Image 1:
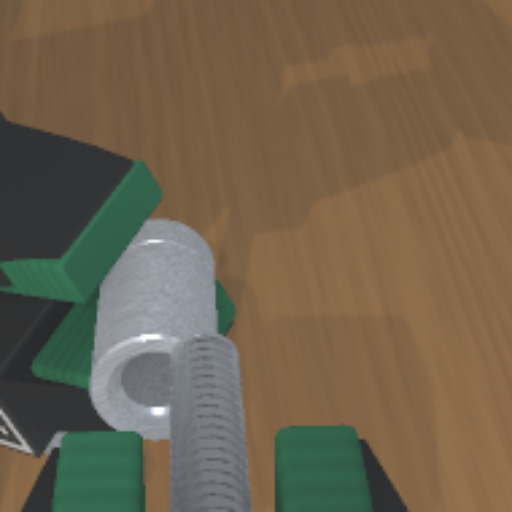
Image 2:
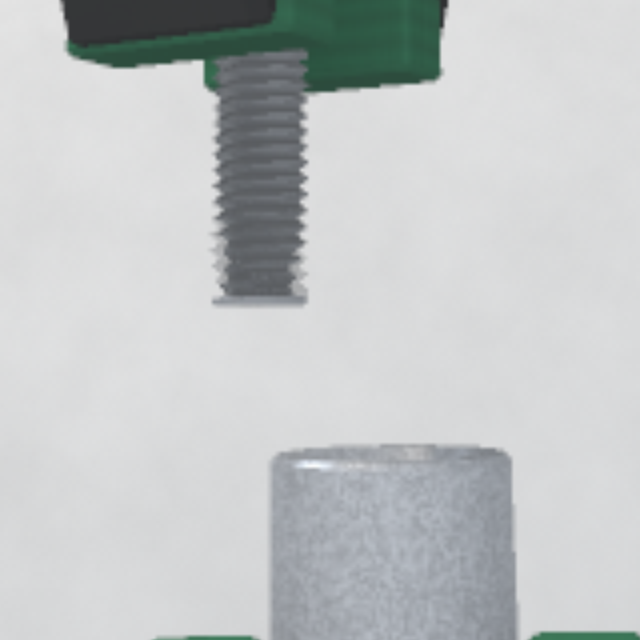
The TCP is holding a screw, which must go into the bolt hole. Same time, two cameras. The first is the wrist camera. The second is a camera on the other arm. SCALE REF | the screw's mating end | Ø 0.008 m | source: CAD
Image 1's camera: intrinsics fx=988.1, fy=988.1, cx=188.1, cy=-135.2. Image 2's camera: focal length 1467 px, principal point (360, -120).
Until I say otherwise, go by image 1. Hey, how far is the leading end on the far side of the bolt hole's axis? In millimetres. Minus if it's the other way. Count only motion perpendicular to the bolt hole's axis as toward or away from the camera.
-14.7
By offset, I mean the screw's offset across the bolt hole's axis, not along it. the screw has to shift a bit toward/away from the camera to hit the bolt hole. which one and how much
away, 14.7 mm
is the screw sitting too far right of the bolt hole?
yes
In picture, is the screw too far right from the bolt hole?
Yes
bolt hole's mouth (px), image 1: (155, 390)
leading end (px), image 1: (204, 357)
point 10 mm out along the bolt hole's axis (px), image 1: (153, 458)
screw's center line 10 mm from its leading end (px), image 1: (207, 431)
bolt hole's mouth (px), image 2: (390, 453)
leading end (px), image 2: (259, 305)
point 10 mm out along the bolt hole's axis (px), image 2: (388, 303)
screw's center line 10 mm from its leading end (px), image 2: (260, 178)
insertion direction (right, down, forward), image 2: [0.01, 0.96, -0.30]
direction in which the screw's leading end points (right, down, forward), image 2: [0.01, 0.96, -0.30]
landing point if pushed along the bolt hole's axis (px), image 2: (258, 442)
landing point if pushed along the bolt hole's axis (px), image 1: (202, 294)
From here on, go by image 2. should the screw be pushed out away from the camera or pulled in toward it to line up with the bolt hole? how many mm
pulled in toward the camera, 12.5 mm
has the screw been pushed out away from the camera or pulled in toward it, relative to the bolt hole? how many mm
pushed out away from the camera, 12.5 mm
